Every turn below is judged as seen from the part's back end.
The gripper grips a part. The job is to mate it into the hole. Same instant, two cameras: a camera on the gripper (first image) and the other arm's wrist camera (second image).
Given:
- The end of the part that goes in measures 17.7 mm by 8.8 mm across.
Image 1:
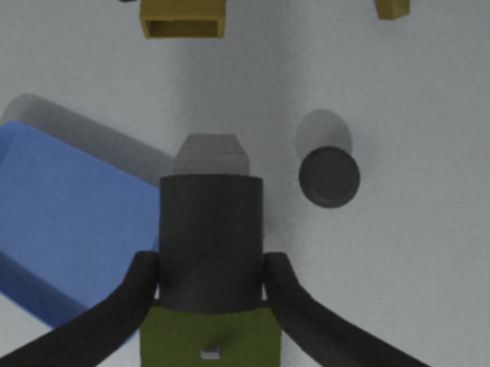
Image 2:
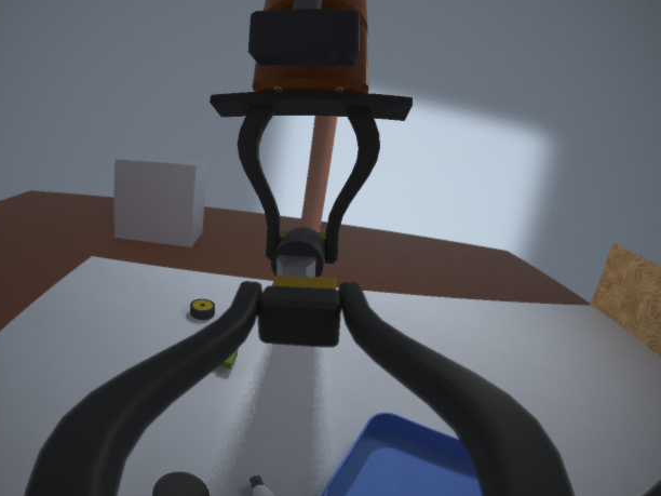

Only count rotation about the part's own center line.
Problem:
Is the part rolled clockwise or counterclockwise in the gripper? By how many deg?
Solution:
0.0°
